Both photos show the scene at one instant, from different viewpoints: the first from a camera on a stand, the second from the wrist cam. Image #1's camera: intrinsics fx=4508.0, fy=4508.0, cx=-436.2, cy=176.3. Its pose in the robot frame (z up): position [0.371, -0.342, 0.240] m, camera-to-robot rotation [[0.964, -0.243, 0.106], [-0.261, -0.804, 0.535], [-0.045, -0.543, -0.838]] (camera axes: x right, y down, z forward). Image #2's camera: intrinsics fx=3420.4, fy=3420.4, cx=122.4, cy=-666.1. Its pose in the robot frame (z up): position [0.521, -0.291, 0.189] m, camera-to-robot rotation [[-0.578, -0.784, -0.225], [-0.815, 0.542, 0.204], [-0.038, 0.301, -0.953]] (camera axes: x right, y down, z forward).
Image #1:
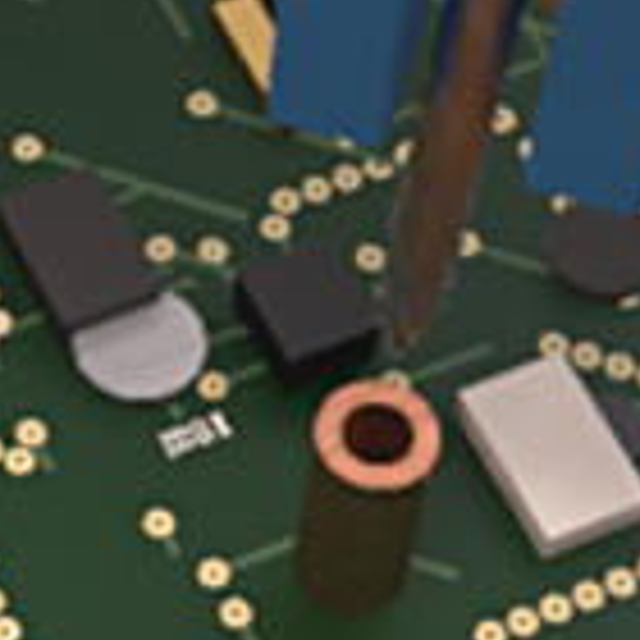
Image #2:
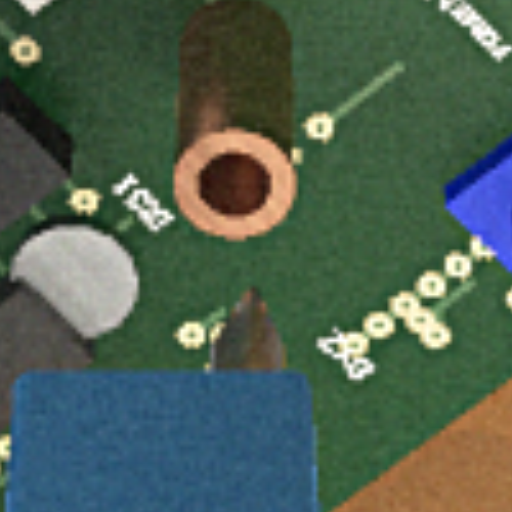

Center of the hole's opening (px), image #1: (377,434)
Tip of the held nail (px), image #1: (396,352)
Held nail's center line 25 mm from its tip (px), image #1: (467,71)
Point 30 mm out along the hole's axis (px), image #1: (441,135)
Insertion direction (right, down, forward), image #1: [0.04, 0.54, 0.84]
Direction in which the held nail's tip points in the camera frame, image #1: [0.01, 0.58, 0.82]
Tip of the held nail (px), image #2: (253,291)
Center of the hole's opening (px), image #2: (234,184)
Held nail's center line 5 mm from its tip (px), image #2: (248,345)
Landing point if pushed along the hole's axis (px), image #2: (253,183)
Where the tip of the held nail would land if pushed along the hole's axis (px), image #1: (375,450)
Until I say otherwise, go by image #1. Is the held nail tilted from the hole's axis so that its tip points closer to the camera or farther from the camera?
Closer
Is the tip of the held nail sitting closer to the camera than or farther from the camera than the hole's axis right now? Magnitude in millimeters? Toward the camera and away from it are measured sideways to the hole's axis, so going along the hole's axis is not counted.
Closer, 1.1 mm
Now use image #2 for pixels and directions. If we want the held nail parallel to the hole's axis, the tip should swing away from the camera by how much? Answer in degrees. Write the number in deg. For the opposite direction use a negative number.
-1
